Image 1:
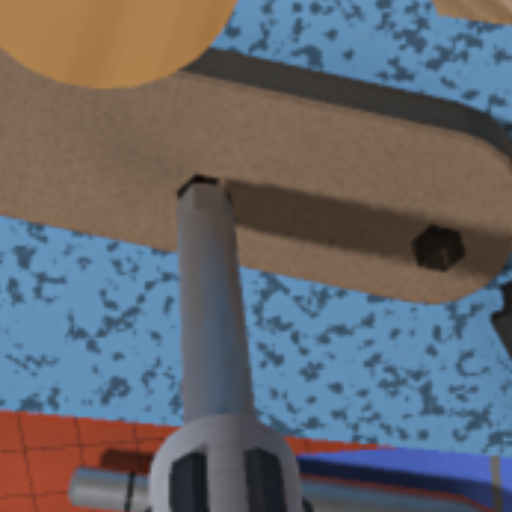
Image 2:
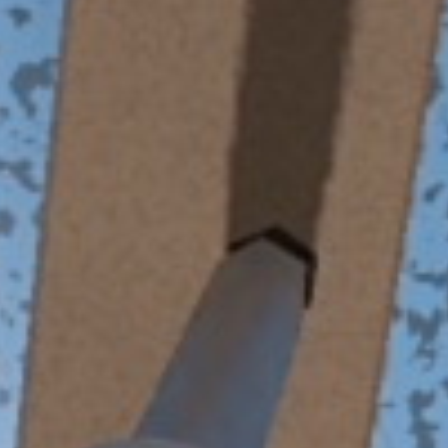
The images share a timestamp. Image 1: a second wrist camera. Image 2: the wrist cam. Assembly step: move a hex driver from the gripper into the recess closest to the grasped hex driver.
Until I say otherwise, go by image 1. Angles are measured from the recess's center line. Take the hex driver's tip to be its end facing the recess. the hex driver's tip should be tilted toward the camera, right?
yes

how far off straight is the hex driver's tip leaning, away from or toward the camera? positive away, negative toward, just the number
+7°

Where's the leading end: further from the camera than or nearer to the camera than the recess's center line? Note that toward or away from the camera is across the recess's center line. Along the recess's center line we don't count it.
nearer

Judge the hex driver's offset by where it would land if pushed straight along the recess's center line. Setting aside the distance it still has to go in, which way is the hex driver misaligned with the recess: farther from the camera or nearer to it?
Nearer

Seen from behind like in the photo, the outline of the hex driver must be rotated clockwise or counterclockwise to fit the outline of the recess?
clockwise

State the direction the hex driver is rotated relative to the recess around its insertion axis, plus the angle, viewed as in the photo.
counterclockwise, 7°

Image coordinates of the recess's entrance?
(204, 198)

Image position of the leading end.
(204, 205)

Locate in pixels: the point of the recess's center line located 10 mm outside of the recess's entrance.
(200, 234)

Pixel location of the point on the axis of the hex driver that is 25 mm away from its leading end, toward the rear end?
(210, 283)

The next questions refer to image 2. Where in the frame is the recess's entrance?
(269, 275)

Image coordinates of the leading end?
(261, 286)

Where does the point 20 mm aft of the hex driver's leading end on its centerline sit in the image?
(237, 348)

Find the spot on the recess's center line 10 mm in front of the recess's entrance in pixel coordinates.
(274, 313)

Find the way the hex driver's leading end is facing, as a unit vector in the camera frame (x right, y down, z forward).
[0.12, -0.34, 0.93]

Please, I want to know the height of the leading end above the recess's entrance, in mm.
3

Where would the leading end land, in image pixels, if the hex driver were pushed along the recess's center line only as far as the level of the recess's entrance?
(259, 274)

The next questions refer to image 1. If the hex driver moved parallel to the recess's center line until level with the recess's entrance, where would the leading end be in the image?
(205, 193)

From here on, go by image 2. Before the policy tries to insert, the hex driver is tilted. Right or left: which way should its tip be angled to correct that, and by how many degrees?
Left, 7 degrees

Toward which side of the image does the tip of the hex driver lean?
Right
